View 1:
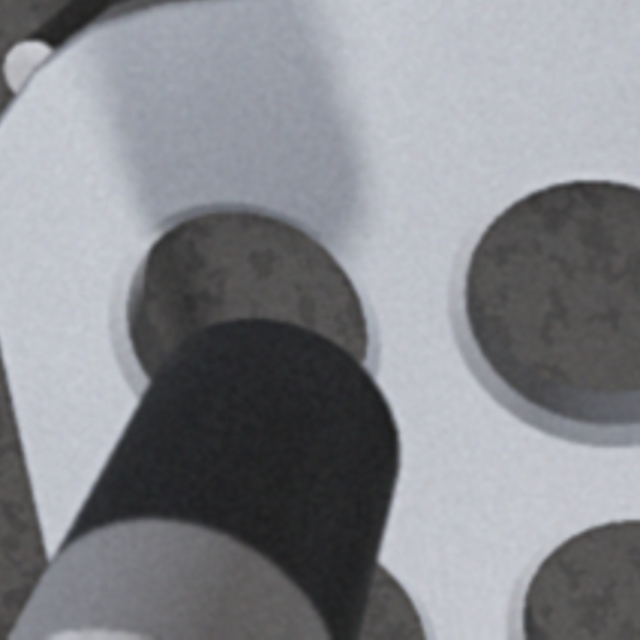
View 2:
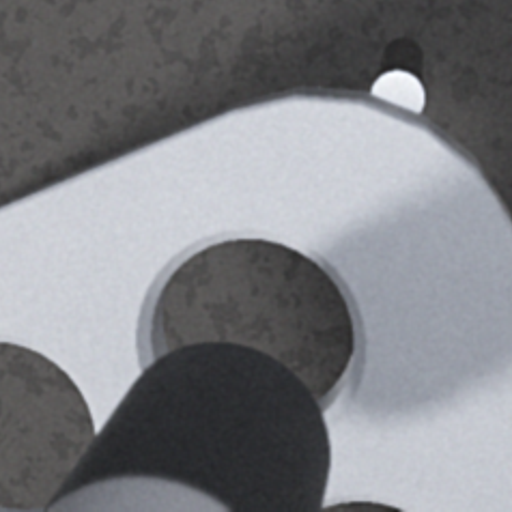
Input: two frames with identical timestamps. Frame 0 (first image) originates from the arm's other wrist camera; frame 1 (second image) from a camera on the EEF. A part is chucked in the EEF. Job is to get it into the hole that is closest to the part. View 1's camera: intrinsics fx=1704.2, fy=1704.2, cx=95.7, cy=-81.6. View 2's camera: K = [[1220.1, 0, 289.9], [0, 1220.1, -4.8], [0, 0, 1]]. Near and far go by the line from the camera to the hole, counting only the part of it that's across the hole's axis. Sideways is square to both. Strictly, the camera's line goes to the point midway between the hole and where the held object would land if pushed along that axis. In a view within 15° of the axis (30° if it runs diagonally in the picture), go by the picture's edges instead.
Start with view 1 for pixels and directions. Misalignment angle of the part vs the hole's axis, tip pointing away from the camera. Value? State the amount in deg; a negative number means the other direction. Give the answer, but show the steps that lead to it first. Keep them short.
If it were straight, the part would be seen about 31° from end-on
It's seen about 33° from end-on
Its rear end leans 33 - 31 = 2° away from the camera, so its tip points towards the camera
So: -2
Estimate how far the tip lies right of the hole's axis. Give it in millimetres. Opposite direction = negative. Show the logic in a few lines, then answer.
Tip at (270, 435), hole at (241, 333)
Gap along the axis ≈ 11.3 mm
Pushed straight in, it lands at (300, 362)
Its miss has a component of 65.3 px right
Scale that way ≈ 13.33 px/mm
Offset = 65.3 / 13.33 = 4.9 mm
So: 4.9
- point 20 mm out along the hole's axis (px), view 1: (176, 467)
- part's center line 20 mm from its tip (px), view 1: (202, 610)
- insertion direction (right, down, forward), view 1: [0.29, -0.21, 0.93]
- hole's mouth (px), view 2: (249, 343)
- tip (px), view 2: (222, 447)
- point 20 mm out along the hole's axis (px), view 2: (212, 436)
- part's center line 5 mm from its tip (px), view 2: (210, 475)
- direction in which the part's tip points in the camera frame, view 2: [0.14, -0.06, 0.99]
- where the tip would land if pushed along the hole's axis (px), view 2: (242, 395)
